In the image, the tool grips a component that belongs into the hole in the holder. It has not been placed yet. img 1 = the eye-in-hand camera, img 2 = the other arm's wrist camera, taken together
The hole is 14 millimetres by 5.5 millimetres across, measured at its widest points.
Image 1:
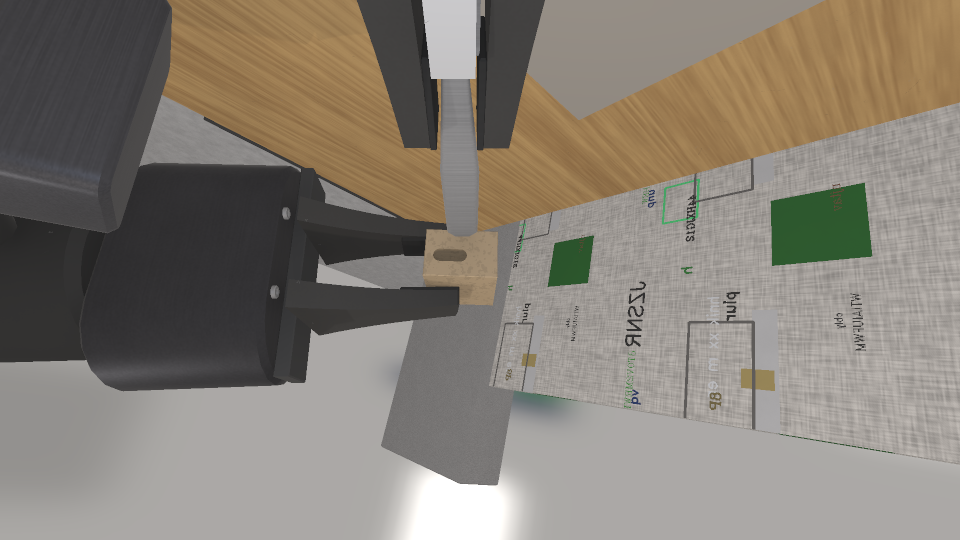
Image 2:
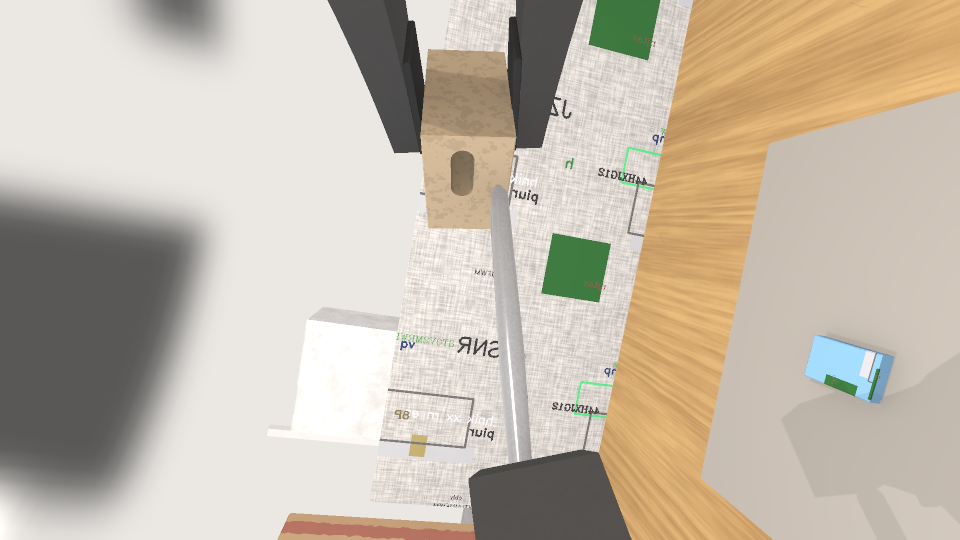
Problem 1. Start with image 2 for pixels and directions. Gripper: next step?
Turn the component 3° clockwise, as seen from its rear end. Move the component 8.4 mm left and 5.6 mm toward the camera. Then slide it straight in.
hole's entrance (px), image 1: (450, 255)
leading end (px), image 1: (462, 233)
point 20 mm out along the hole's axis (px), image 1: (447, 232)
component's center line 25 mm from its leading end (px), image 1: (461, 202)
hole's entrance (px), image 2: (462, 174)
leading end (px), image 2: (497, 196)
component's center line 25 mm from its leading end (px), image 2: (504, 279)
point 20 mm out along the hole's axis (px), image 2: (462, 238)
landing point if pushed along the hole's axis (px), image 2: (497, 190)
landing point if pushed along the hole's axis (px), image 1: (462, 236)

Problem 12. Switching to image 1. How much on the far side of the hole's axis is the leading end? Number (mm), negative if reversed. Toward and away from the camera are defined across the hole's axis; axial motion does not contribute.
8.2

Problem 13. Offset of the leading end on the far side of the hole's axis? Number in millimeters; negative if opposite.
8.2
